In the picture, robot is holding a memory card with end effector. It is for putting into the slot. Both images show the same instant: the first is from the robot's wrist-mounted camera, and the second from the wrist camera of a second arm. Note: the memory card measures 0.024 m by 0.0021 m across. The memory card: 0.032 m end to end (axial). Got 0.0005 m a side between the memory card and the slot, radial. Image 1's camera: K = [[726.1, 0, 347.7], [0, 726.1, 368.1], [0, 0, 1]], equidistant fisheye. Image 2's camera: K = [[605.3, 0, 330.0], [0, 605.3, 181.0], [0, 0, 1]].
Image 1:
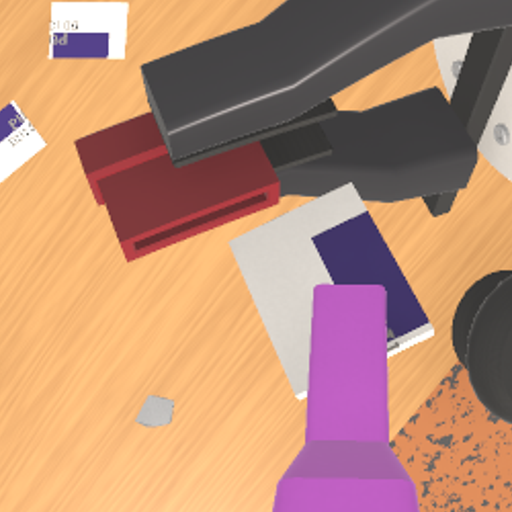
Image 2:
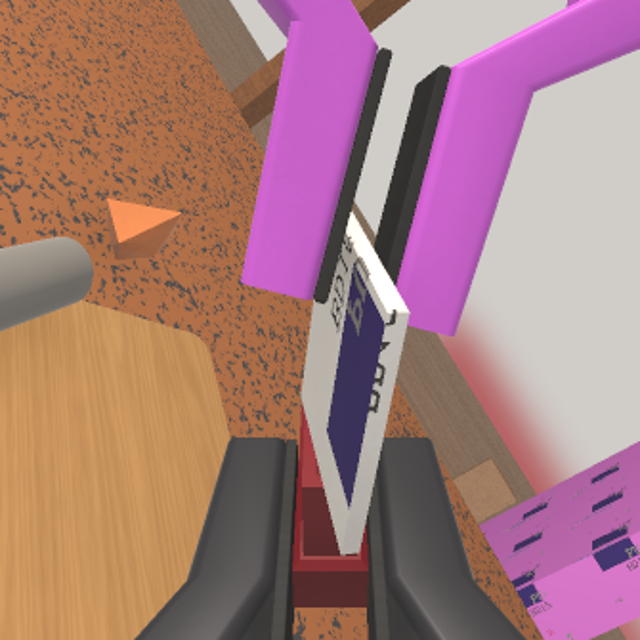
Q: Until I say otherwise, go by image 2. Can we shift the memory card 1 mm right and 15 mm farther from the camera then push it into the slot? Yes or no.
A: No. Tilt the memory card's tail end 7° left and 2° closer to the camera, pivoting on its leading end. Roll it 13° clockwise, as seen from its tail end. Then make that move, and guide it straight in.

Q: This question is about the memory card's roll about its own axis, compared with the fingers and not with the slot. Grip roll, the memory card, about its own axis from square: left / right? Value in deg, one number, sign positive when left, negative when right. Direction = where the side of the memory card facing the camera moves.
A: -15
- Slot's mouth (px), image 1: [202, 221]
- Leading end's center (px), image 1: [290, 213]
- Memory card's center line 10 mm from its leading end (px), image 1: [312, 257]
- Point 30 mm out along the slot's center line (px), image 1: [270, 371]
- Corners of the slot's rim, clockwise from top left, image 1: [133, 244], [267, 192], [267, 201], [137, 252]
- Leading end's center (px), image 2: [325, 464]
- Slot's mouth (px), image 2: [330, 402]
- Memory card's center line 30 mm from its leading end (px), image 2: [359, 259]
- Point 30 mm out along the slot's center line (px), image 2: [330, 230]
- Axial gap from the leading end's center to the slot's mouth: 4 mm
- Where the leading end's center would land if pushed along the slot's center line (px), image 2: [326, 489]
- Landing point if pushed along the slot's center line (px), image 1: [280, 194]

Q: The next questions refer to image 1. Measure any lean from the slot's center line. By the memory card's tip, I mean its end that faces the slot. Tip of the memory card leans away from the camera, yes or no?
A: Yes
